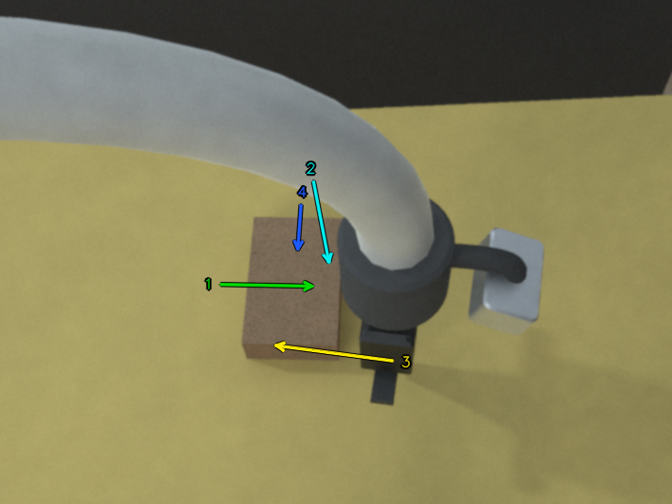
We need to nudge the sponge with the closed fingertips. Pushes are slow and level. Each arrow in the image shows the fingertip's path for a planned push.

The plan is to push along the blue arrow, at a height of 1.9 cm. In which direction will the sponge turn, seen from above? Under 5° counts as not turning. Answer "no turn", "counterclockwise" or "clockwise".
no turn
